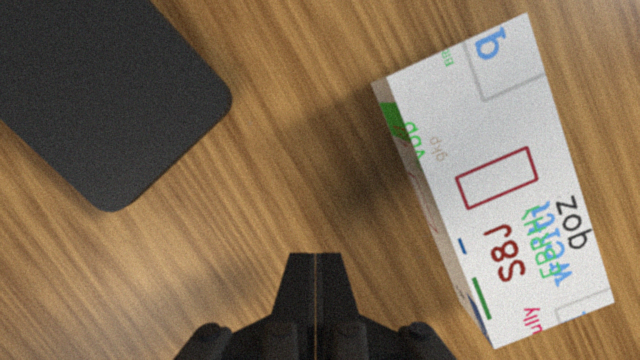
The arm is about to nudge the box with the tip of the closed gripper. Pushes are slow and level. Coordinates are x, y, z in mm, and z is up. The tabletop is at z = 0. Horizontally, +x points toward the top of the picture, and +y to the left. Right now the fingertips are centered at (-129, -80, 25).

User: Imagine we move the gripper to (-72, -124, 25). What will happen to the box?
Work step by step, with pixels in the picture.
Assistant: The push goes from (315, 271) to (457, 98).
In the picture, it goes mostly up.
The center of mass is at (486, 187). Projected to the push's height, it's at (500, 193).
The push's line passes left of the center of mass.
Pushing up, left of the center of mass, turns it clockwise.
Answer: It slides, and turns clockwise by about 30° (seen from above).
